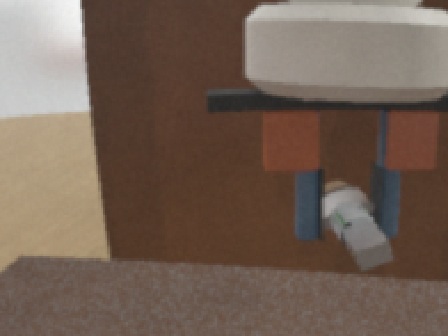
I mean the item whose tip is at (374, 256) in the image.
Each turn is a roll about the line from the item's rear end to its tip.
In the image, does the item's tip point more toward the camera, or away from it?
toward
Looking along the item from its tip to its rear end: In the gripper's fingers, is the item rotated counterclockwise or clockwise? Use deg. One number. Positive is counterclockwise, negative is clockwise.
20
